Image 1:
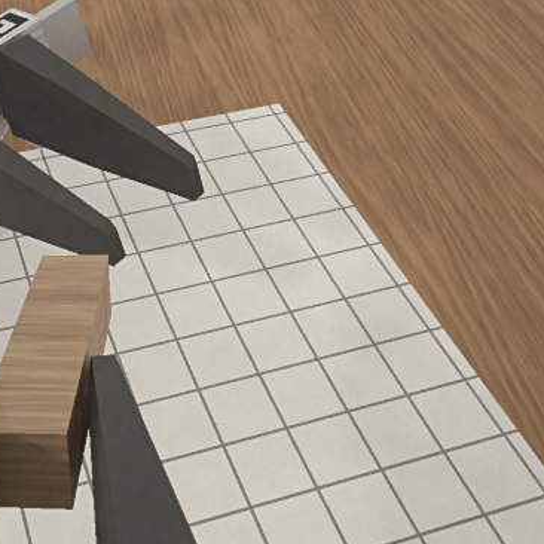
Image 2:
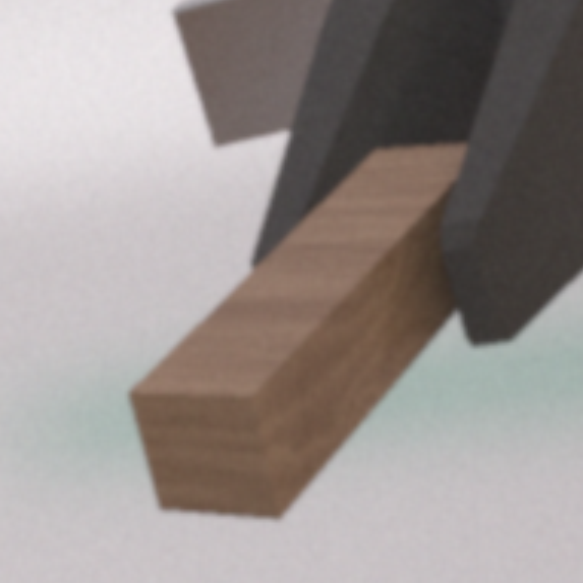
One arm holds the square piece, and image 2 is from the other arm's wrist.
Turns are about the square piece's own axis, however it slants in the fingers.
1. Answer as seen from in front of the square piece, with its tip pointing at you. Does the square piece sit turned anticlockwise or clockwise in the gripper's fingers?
clockwise

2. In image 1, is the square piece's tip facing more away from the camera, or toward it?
away

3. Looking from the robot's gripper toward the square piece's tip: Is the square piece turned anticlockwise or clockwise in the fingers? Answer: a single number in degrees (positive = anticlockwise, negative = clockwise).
5

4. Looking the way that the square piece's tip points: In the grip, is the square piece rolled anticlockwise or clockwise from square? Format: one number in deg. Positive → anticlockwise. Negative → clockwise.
5

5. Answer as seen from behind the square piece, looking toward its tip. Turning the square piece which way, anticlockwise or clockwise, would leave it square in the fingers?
clockwise
